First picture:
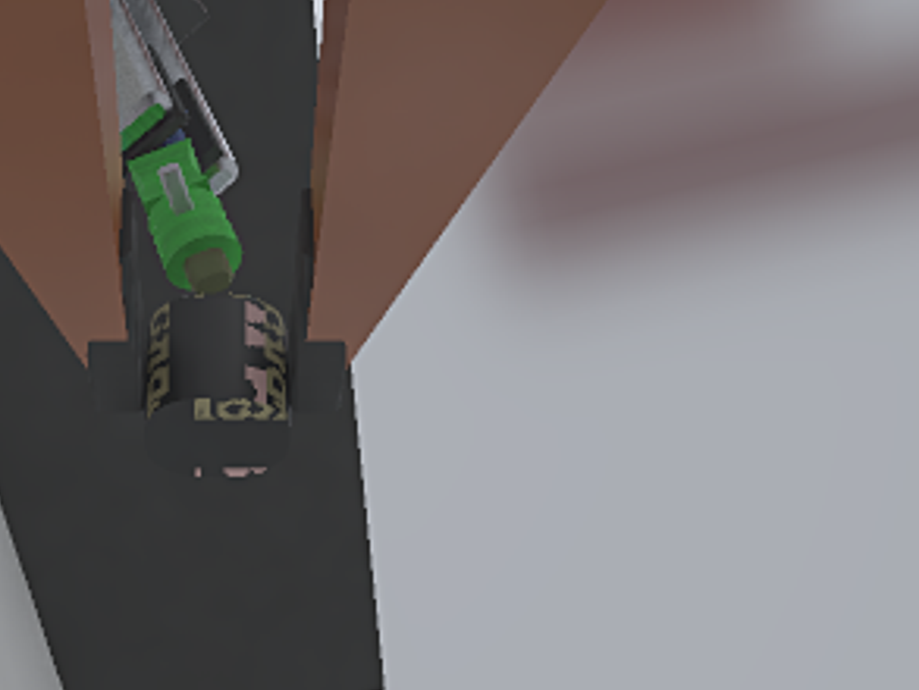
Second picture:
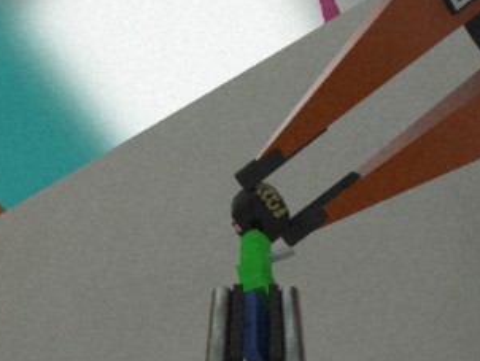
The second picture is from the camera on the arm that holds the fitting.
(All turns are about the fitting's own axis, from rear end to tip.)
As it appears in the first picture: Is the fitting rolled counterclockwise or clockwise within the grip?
clockwise
